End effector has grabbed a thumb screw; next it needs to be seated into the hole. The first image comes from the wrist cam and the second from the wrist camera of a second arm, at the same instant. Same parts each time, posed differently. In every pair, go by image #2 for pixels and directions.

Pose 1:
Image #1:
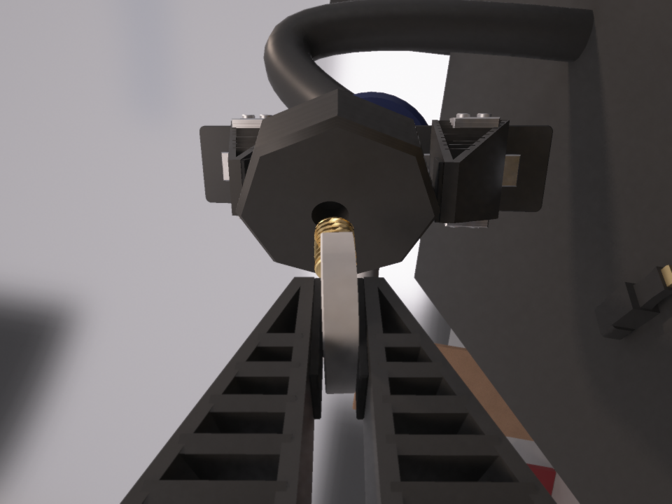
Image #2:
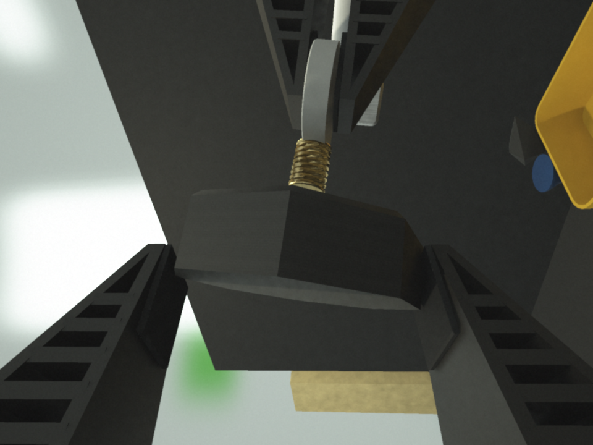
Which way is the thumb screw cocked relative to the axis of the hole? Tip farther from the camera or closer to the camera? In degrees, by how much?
1° farther
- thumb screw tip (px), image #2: [306, 190]
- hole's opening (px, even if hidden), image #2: [294, 225]

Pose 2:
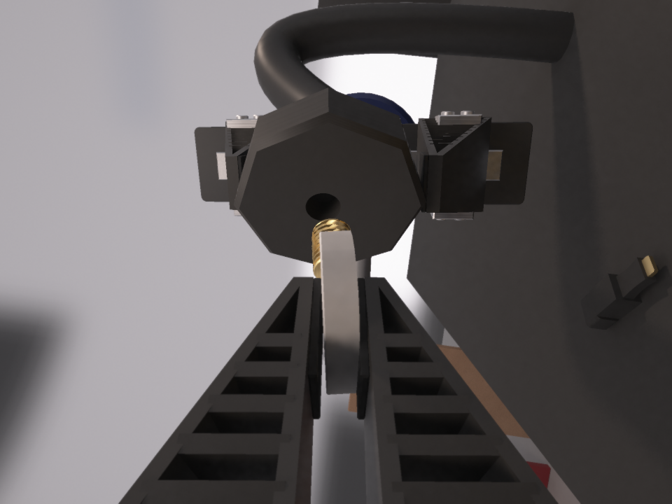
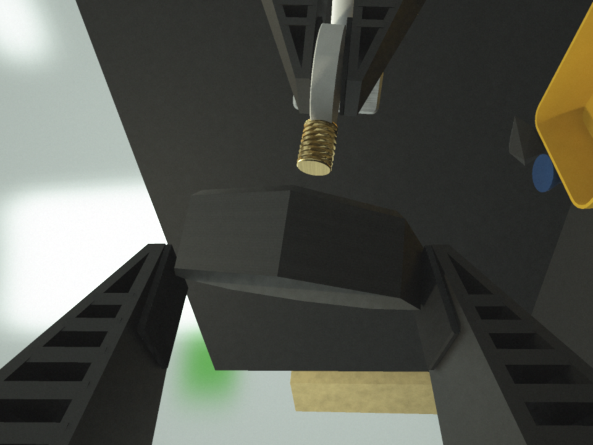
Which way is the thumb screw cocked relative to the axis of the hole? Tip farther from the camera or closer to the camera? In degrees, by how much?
0°
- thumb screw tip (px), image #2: [313, 168]
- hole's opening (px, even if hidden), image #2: [294, 225]
